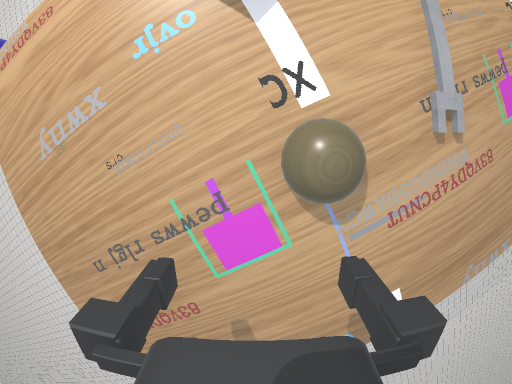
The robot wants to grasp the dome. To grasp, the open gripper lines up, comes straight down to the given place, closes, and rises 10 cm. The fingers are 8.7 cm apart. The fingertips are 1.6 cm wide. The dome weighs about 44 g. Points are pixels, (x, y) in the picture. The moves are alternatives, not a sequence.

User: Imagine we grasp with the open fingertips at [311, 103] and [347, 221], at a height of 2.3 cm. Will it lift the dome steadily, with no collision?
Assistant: No.

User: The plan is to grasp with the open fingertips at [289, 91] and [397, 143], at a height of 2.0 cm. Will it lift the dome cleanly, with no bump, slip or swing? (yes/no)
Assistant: no
